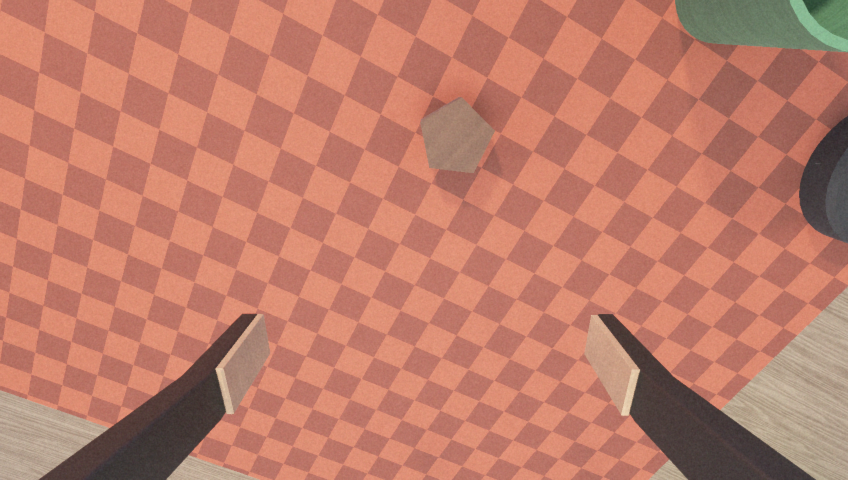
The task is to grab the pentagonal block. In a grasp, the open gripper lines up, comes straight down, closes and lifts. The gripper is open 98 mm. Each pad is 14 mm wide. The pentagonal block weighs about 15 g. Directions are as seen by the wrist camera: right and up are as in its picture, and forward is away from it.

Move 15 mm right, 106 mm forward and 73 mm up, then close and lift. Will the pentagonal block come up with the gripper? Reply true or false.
true

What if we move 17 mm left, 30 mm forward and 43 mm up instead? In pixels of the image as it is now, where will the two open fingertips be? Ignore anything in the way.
(257, 204) and (510, 204)

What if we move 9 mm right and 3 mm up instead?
(295, 324) and (615, 324)

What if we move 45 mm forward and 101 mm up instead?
(311, 70) and (541, 69)

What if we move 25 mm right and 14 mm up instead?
(349, 286) and (668, 287)
